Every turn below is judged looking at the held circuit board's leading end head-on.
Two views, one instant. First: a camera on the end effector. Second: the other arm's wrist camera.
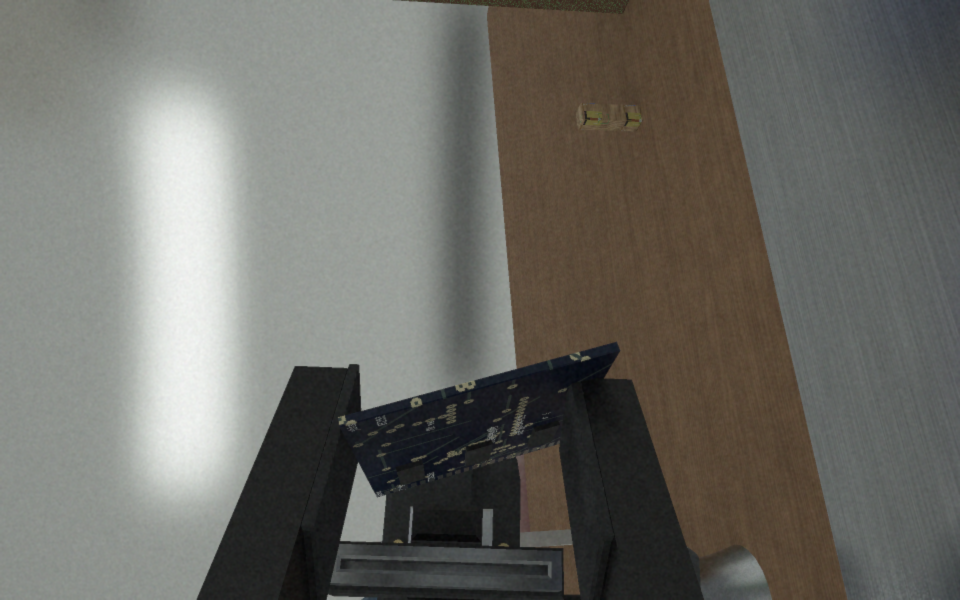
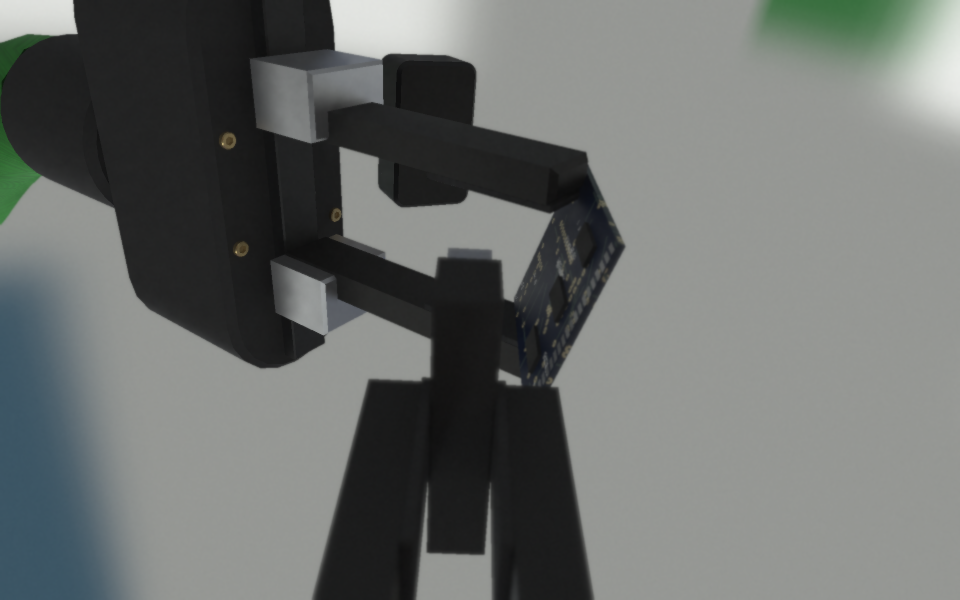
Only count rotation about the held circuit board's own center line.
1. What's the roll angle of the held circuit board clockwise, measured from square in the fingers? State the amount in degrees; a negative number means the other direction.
18
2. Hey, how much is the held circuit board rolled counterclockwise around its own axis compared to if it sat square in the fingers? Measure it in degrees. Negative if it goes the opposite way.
-18
